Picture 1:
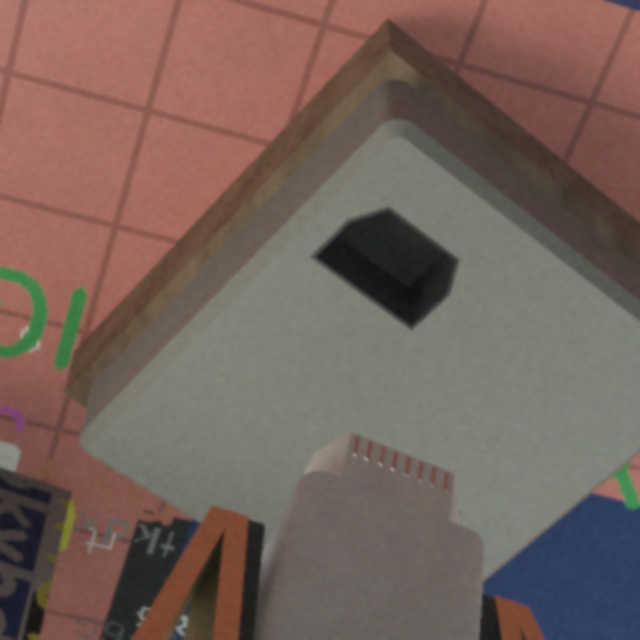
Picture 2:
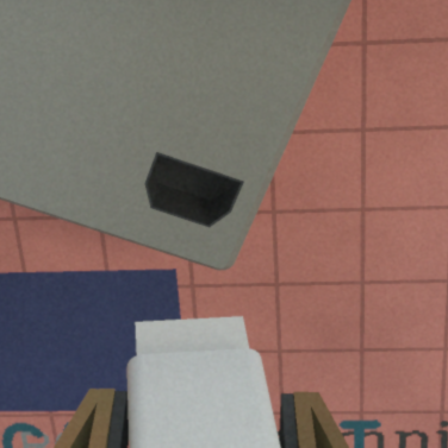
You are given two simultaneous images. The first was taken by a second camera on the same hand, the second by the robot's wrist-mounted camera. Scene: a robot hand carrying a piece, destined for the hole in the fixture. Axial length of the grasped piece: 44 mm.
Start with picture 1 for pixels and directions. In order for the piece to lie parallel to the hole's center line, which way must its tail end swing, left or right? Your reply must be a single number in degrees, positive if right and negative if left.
8
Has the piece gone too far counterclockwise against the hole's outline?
Yes
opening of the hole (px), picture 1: [392, 264]
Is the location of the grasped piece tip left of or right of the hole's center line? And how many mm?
left, 3 mm
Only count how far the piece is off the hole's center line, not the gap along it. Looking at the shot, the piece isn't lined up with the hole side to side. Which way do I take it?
Right
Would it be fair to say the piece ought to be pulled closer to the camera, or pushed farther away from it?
pushed
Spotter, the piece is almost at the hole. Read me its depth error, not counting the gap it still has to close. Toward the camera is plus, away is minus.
+2 mm
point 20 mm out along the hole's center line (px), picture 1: [399, 342]
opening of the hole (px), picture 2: [190, 192]
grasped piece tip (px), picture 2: [189, 346]
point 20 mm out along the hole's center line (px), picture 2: [182, 241]
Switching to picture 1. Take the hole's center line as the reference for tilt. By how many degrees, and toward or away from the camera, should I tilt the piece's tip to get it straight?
3 degrees, toward the camera.
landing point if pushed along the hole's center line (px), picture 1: [370, 253]
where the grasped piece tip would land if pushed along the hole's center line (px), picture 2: [207, 195]
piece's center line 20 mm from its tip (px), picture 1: [362, 607]
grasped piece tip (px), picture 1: [383, 489]
